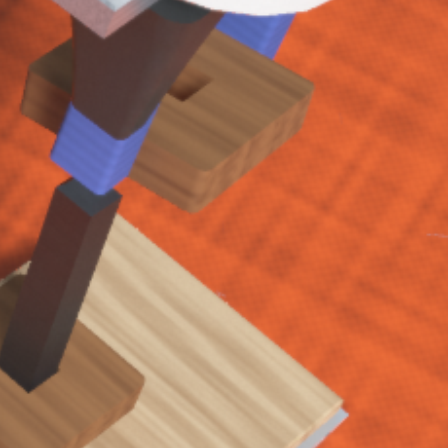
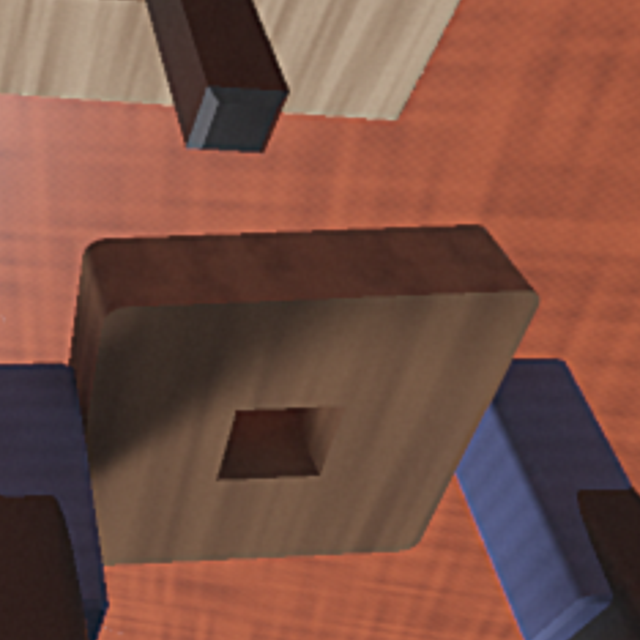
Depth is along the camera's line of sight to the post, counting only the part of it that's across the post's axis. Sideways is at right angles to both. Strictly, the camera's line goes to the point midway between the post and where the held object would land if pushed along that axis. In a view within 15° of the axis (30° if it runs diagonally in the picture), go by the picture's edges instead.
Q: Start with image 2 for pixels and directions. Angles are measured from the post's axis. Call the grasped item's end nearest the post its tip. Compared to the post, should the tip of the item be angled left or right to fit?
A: Right.
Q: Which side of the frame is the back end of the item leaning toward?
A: Right
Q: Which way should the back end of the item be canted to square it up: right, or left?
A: It should be canted left.
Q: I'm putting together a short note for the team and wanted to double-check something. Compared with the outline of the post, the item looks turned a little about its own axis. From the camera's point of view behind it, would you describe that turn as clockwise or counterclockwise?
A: Counterclockwise
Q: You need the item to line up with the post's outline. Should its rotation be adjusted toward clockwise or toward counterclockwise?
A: It should be adjusted toward clockwise.
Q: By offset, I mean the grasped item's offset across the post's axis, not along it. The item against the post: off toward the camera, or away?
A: away
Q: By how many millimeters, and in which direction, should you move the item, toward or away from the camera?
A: 8 mm toward the camera
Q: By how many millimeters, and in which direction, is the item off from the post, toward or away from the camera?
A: 8 mm away from the camera
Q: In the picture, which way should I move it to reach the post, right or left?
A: right
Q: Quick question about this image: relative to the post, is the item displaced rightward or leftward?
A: It's displaced leftward.
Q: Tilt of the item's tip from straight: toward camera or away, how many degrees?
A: Away, 4°
